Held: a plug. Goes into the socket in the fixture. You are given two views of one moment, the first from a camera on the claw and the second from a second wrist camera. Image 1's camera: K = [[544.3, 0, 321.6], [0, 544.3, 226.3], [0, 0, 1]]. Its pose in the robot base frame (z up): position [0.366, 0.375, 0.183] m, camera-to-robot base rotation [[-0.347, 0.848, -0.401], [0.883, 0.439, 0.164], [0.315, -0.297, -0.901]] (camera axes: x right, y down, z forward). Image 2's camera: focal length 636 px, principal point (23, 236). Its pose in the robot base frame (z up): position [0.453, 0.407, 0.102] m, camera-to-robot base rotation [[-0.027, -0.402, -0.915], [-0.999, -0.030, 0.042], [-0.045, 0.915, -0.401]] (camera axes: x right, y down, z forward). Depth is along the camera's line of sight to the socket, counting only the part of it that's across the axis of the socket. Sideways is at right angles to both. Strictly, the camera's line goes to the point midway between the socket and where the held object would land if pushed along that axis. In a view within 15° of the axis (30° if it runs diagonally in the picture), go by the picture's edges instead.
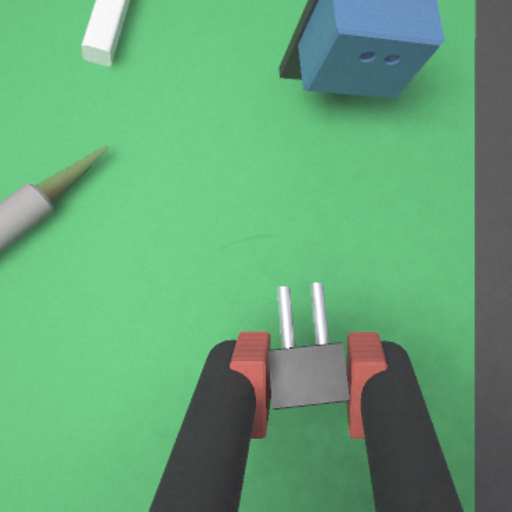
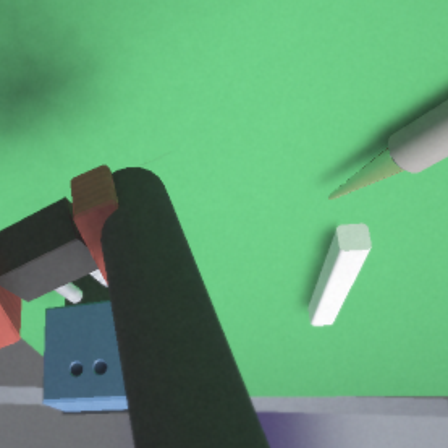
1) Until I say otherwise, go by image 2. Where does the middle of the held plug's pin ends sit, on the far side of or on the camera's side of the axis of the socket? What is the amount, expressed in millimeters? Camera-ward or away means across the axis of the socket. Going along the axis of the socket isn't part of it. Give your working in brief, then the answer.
Image 2: tip at (92, 287), socket at (87, 368)
Image 1: tip at (299, 285), socket at (379, 58)
Let g be the gap along the axis, d the offset away from image 2's camera, and s the offset downward in image 2
s ≈ -17.6 mm
In image 2 it looks 6.1 mm out along the axis: 0.45 g + 0.89 d + 0.09 s = 6.1
In image 1 it looks 48.0 mm out along the axis: 0.85 g + 0.47 d - 0.25 s = 48.0
Solving: g = 64.6 mm, d = -24.0 mm
Final answer: 24.0 mm to the camera's side

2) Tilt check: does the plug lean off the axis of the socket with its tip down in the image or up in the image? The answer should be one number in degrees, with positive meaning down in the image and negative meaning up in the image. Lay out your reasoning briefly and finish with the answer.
Tip at (92, 287)
20 mm back along its center line: (48, 253)
If it were straight, that would be at (48, 253)
The difference has a component of 0.0 px up in the image
At about 5.49 px/mm, that's 0.0 / 5.49 = 0.0 mm
Its tail end leans asin(0.0 / 20) = 0° that way
Final answer: 0

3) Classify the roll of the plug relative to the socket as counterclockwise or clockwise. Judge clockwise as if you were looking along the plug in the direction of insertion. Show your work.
Across its tip, its midline runs from (69, 298) to (116, 276)
Matched to the socket, that would run from (68, 290) to (117, 284)
So it's rolled about 18° counterclockwise
Final answer: Counterclockwise

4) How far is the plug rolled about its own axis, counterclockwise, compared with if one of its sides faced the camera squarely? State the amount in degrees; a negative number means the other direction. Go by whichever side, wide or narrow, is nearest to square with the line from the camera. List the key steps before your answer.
Across its tip, its midline runs from (69, 298) to (116, 276)
Square to the camera, that would run from (76, 308) to (108, 266)
So it's rolled about 32° clockwise
Final answer: -32
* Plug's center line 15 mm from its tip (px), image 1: (306, 349)
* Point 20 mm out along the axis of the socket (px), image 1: (389, 120)
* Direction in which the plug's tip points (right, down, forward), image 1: [-0.11, -0.95, 0.28]
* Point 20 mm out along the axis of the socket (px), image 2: (59, 353)
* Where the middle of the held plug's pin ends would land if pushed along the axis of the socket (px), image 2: (184, 357)
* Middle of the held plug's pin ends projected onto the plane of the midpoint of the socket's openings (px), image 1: (277, 50)

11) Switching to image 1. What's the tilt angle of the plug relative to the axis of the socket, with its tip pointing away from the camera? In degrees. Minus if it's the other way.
0
